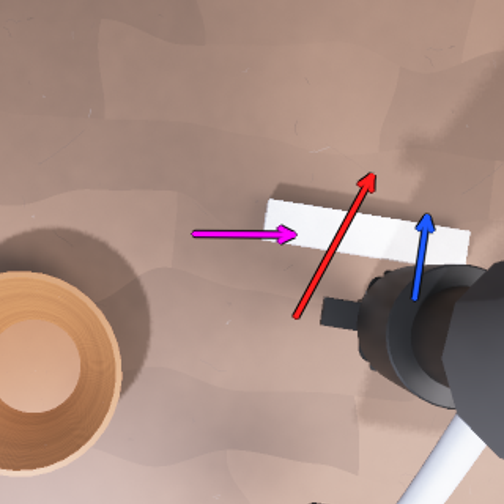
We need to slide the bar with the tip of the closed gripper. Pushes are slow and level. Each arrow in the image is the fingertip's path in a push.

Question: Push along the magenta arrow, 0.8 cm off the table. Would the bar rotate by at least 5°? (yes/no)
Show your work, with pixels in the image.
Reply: The push goes from (194, 233) to (292, 234).
In the image, it goes mostly right.
The center of mass is at (364, 235).
The push's line passes through the center of mass.
Pushing right, through the center of mass, slides it with almost no turn.
Answer: no
